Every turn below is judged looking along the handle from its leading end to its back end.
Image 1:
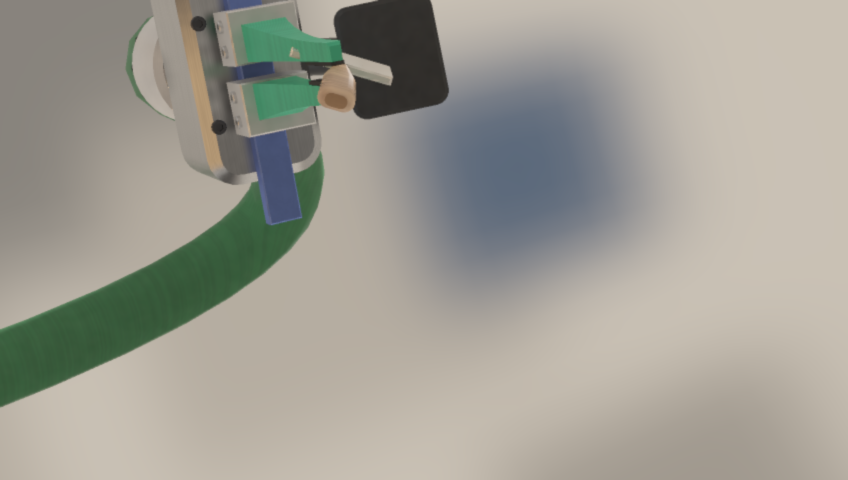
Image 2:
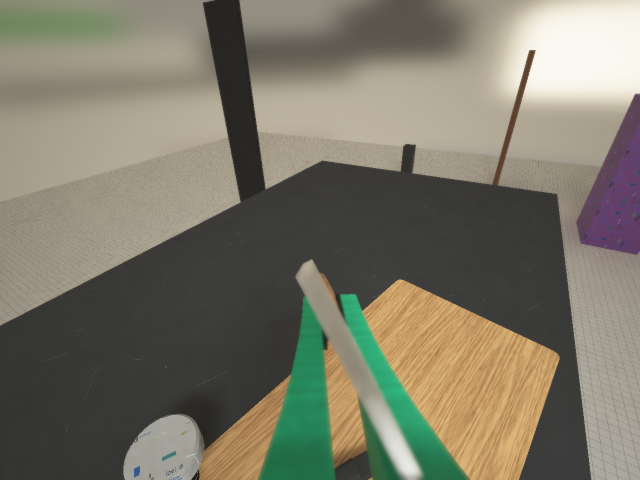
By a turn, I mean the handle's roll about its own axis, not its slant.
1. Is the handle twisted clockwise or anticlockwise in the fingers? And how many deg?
Clockwise, 25.5°
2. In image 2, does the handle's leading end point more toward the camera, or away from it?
Away
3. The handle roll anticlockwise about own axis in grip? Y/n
No
